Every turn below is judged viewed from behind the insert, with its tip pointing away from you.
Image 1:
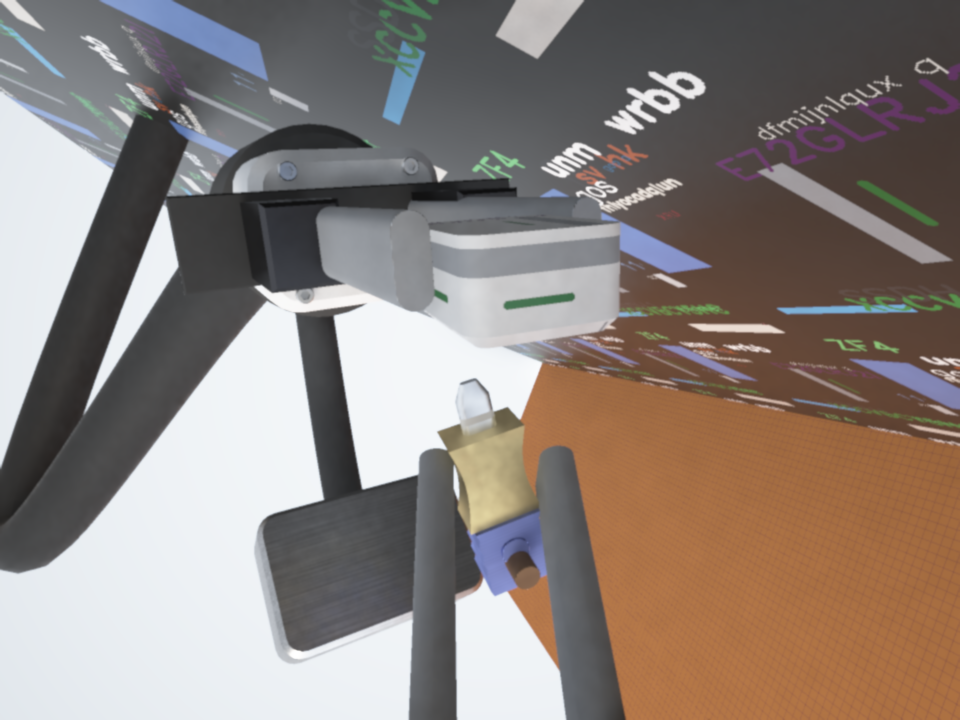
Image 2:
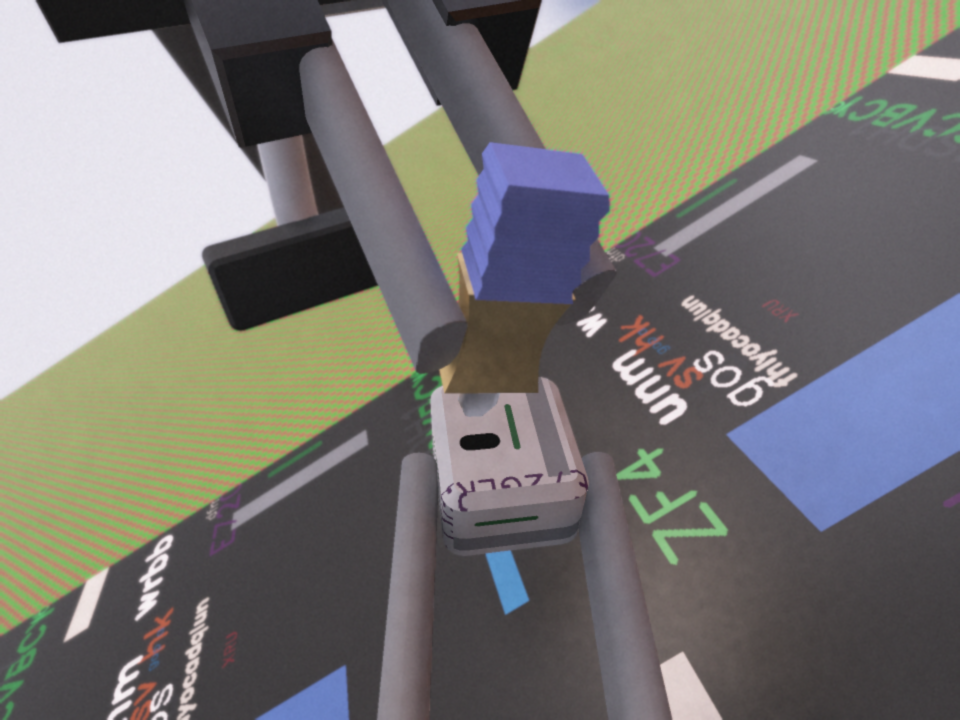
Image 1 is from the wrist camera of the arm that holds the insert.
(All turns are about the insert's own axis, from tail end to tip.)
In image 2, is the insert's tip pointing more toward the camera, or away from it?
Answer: Away

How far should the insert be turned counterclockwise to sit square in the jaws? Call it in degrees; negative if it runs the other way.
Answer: +15
